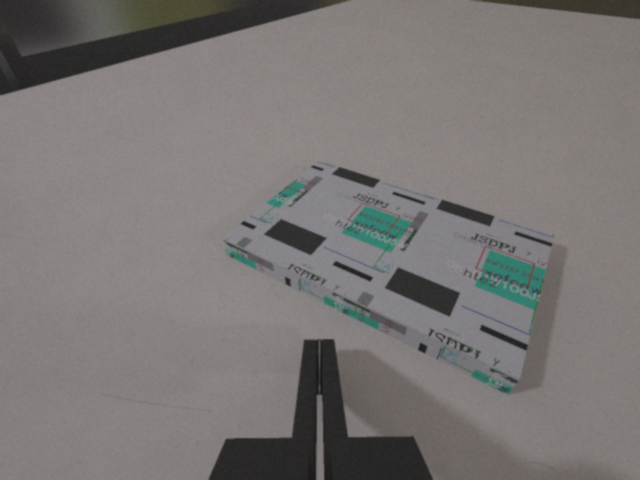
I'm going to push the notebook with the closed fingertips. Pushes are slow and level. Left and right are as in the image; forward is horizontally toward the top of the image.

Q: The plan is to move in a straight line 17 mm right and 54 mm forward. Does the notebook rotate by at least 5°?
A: Yes.
